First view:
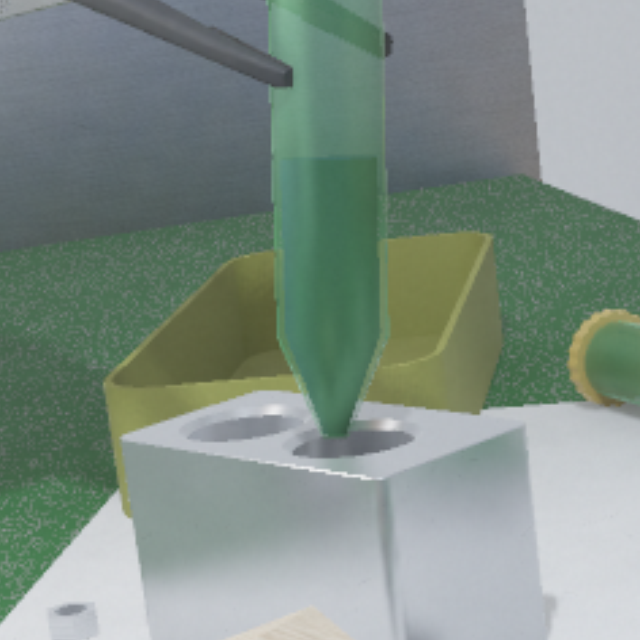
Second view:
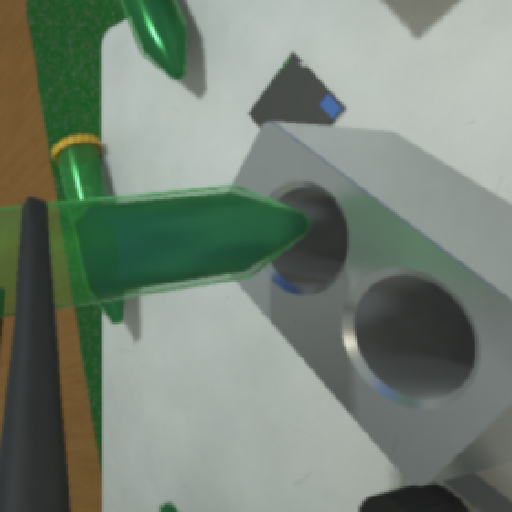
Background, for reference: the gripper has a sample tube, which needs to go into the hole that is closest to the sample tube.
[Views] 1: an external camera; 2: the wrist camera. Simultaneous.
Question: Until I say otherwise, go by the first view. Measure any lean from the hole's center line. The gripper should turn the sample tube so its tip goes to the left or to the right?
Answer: So the tip goes to the right.
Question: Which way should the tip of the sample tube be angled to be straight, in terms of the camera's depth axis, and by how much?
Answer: Away from the camera, 4.9°
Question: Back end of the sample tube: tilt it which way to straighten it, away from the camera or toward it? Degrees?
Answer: Toward the camera, 4.9°
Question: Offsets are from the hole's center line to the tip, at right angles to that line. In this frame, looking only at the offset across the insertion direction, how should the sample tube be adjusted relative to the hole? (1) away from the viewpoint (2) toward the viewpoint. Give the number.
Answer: 1
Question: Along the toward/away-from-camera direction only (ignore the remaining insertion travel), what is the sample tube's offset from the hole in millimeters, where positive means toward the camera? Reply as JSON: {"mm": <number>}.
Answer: {"mm": 3.7}
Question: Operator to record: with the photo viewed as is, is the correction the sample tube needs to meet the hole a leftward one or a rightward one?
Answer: Rightward
